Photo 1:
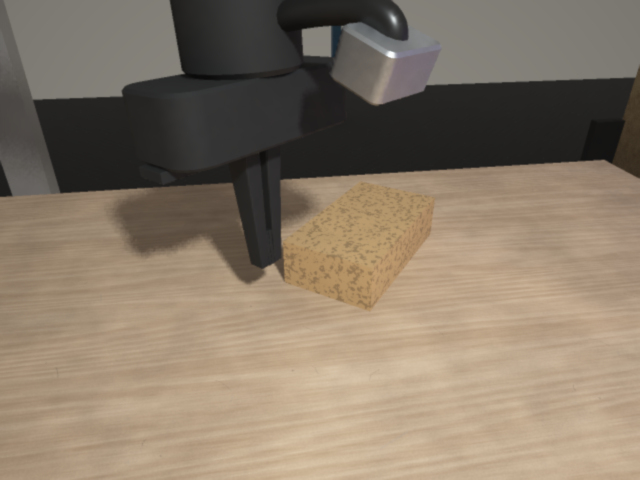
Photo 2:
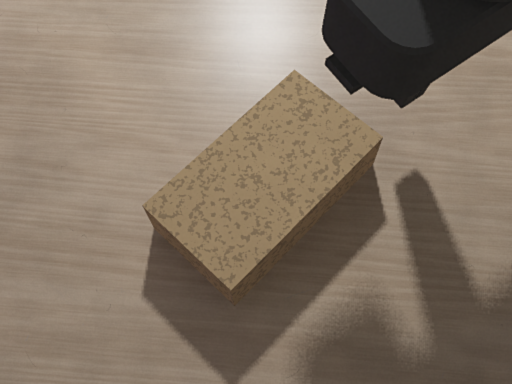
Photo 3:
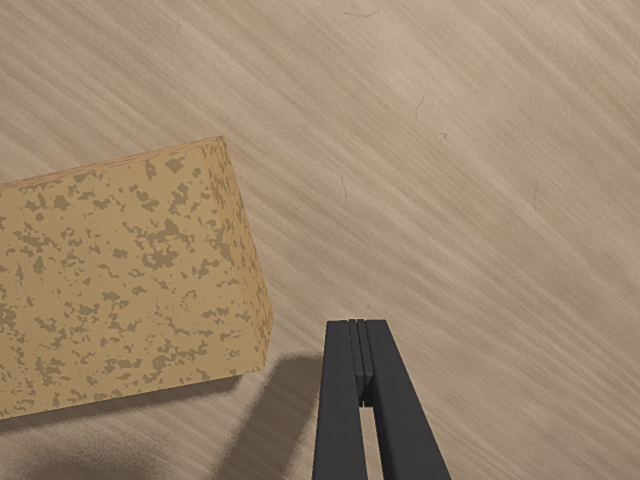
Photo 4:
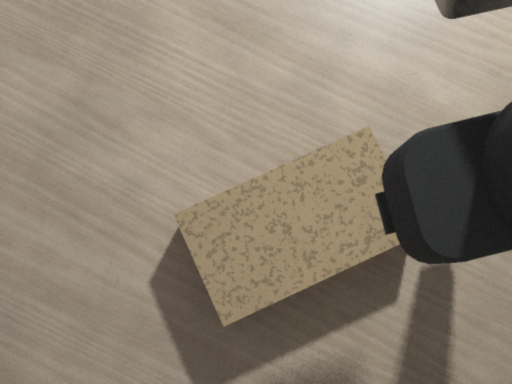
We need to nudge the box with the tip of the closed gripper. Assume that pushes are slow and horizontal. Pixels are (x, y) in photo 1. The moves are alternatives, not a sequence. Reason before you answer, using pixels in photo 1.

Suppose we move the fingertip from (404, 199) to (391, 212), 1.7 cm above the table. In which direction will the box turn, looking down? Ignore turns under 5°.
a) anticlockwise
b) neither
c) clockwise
Center of mass: (364, 237)
Looking along the push, its line passes 0.1 cm left of the center of mass.
That leaves almost no lever to turn it.
Answer: b

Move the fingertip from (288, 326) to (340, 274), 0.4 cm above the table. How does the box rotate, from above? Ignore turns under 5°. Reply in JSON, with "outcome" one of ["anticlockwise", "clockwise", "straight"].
Center of mass: (364, 237)
The line of the push goes through the center of mass.
That leaves almost no lever to turn it.
Answer: {"outcome": "straight"}

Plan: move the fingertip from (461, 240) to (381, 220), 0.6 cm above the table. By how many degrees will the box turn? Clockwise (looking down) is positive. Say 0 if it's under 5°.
Center of mass: (364, 237)
Looking along the push, its line passes 5.4 cm right of the center of mass.
Pushing on the right turns it counterclockwise.
Answer: -33
